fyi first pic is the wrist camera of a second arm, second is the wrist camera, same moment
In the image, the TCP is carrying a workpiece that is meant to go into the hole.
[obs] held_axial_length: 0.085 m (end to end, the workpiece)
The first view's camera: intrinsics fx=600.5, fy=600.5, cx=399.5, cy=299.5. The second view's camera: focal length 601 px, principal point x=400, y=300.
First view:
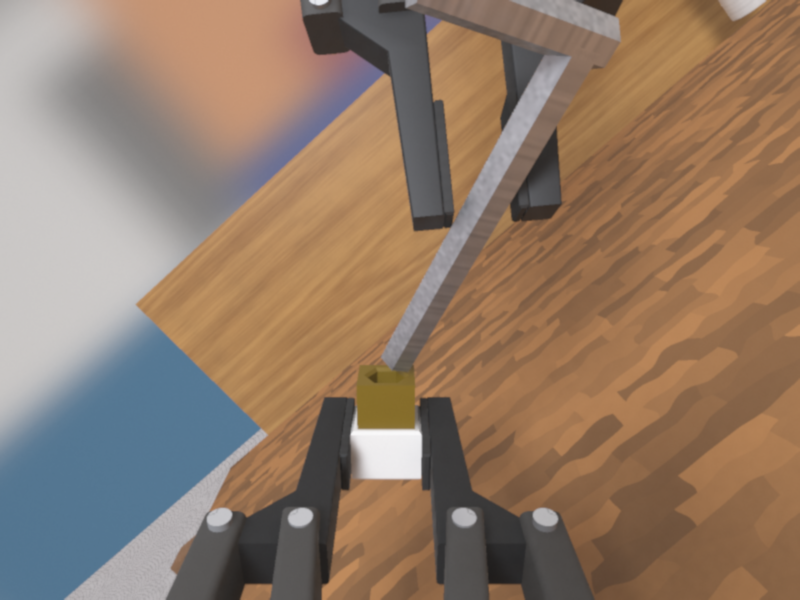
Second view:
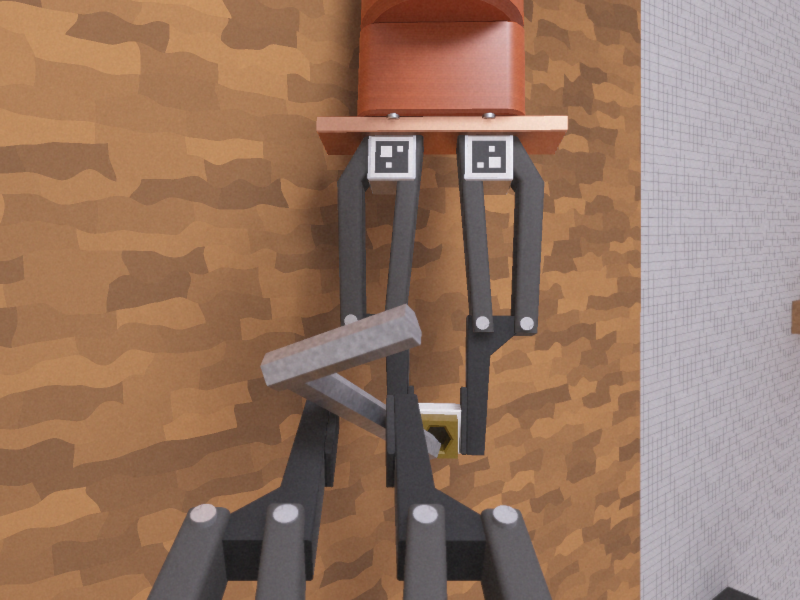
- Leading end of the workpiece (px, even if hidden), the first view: x=396, y=360
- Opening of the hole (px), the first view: x=386, y=374
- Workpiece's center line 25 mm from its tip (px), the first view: x=437, y=287
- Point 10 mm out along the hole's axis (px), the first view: x=386, y=335
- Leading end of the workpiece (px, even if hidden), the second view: x=429, y=448
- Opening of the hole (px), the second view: x=437, y=439
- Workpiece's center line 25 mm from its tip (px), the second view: x=397, y=429
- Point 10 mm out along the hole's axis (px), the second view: x=437, y=447
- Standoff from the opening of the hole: 0.29 cm
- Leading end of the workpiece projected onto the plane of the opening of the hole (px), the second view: x=429, y=446
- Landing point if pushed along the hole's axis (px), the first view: x=396, y=371

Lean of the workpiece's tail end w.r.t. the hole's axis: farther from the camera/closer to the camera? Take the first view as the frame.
Closer

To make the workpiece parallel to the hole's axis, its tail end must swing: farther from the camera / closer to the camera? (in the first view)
Farther

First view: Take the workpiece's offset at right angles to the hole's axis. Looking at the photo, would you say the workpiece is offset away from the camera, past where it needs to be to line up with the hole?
Yes

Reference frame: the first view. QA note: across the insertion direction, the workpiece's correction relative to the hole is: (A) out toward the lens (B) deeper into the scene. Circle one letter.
A

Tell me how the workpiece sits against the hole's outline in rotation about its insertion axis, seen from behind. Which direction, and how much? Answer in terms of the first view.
Counterclockwise, 17 degrees

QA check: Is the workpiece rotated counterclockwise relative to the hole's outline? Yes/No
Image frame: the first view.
Yes

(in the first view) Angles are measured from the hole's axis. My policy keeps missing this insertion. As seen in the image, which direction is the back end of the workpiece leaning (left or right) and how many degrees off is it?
Right, 21 degrees

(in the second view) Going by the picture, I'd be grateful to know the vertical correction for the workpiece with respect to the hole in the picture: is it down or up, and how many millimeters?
Up, 2.2 mm

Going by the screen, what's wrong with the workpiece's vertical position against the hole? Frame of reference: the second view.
It's low
